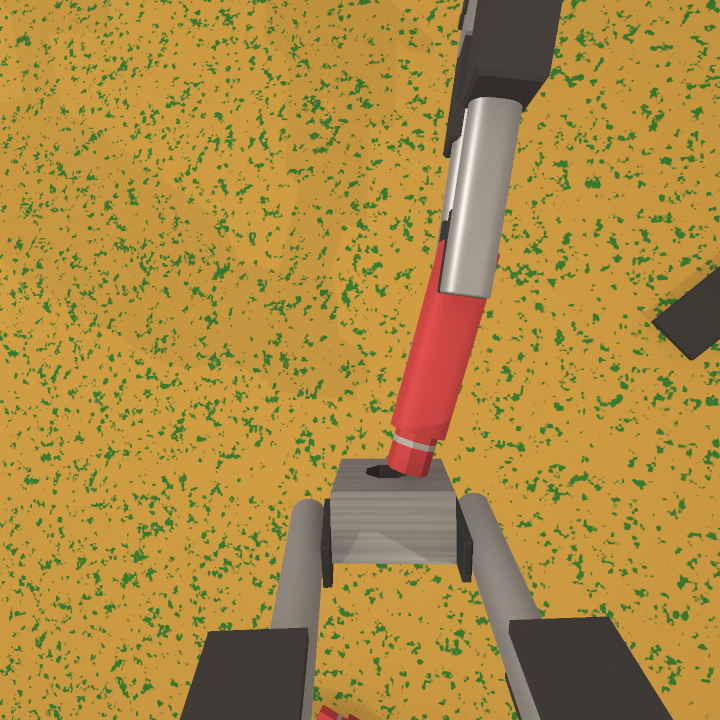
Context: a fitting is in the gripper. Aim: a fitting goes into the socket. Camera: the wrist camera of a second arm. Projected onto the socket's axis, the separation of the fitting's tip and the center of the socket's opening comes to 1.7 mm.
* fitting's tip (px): [406, 470]
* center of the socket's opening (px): [388, 471]
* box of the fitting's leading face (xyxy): [387, 463, 425, 477]
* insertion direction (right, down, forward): [0.02, 1.00, 0.08]
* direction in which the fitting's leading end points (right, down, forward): [-0.27, 0.96, 0.01]
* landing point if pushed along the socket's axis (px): [406, 476]
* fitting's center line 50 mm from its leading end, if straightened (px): [403, 292]

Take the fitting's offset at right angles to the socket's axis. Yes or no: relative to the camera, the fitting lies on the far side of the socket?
No

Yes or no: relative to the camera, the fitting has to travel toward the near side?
No

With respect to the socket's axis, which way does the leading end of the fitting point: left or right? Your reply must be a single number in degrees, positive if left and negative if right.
17

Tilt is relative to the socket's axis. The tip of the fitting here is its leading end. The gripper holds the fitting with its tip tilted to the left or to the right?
The tip is tilted to the left.

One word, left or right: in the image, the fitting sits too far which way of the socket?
right

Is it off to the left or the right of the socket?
right

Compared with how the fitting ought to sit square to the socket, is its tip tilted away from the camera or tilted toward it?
Toward it
